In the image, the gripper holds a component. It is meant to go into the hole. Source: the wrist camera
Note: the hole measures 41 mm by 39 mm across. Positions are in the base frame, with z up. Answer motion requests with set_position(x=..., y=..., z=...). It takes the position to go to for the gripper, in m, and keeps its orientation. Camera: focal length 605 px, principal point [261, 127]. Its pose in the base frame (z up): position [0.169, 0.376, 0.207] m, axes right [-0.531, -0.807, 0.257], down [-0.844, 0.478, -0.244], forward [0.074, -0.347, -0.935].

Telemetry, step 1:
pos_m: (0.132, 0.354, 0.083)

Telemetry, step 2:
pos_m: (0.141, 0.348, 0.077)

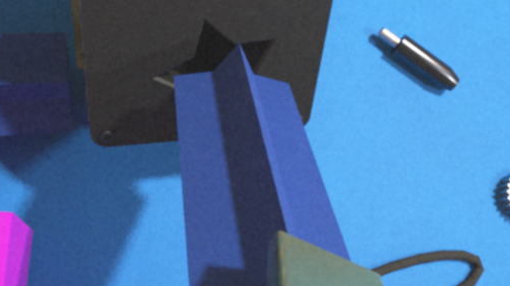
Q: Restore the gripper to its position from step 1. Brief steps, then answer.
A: Now at (0.141, 0.348, 0.077)
Move by (-0.009, 0.006, 0.006)
x: 0.141 - 0.009 = 0.132
y: 0.348 + 0.006 = 0.354
z: 0.077 + 0.006 = 0.083
Answer: set_position(x=0.132, y=0.354, z=0.083)

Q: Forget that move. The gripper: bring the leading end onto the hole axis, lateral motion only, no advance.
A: set_position(x=0.141, y=0.348, z=0.077)

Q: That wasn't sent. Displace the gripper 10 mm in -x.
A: set_position(x=0.131, y=0.348, z=0.077)
